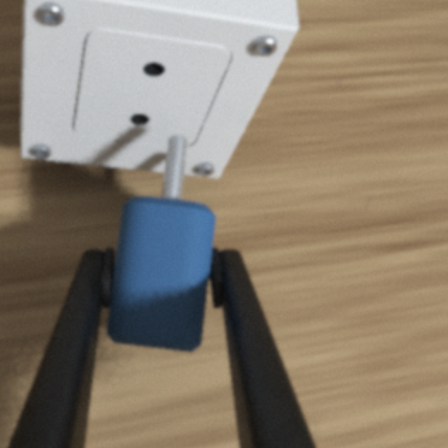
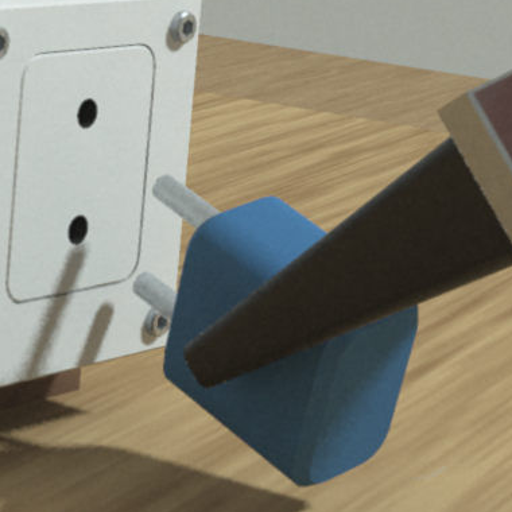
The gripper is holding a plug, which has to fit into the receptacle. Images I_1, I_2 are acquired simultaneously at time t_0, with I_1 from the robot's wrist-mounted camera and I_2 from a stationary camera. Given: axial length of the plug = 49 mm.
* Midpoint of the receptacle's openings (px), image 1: (146, 95)
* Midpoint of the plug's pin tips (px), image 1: (178, 148)
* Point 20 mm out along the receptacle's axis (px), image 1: (145, 168)
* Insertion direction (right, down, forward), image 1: [-0.01, -0.91, 0.41]
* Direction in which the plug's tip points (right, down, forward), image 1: [0.12, -0.99, 0.12]
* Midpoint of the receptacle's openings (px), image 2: (82, 171)
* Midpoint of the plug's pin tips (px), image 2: (150, 233)
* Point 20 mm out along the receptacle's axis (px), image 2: (178, 196)
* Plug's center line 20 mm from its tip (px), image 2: (234, 298)
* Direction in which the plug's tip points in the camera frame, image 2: [-0.68, -0.48, 0.55]
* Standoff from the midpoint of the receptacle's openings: 7.0 mm
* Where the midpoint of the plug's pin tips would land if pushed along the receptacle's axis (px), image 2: (117, 224)
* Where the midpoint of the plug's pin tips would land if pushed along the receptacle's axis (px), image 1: (177, 124)
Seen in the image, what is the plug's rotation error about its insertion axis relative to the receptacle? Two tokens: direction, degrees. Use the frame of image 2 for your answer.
anticlockwise 11
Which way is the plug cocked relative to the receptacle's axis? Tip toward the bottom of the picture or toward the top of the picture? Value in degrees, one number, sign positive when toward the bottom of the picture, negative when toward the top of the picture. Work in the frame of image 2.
-19
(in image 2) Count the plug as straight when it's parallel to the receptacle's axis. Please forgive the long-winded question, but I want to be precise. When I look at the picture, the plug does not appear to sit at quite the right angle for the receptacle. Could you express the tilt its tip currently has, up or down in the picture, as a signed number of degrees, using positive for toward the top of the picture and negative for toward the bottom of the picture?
+19°
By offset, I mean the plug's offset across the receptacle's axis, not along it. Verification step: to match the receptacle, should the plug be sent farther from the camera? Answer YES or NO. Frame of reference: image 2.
NO
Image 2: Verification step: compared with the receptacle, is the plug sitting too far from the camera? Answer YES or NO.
YES
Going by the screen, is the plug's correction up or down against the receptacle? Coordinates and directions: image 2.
The correction is up on the screen.
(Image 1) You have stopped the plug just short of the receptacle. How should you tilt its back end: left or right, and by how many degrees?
Right, 7°
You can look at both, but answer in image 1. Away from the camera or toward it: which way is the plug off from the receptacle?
away
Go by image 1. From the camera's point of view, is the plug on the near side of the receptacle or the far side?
The far side.
